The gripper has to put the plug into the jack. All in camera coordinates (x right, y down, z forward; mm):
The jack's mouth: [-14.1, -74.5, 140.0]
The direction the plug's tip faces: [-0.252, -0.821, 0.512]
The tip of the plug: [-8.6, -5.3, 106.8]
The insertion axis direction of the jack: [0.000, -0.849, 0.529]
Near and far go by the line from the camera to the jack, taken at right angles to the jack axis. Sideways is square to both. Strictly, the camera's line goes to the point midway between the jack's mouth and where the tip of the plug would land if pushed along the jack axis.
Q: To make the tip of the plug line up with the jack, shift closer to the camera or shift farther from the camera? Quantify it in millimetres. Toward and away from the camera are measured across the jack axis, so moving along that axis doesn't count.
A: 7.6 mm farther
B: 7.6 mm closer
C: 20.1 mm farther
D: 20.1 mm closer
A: B
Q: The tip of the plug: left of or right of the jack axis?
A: right
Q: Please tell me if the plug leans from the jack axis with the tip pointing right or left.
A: left
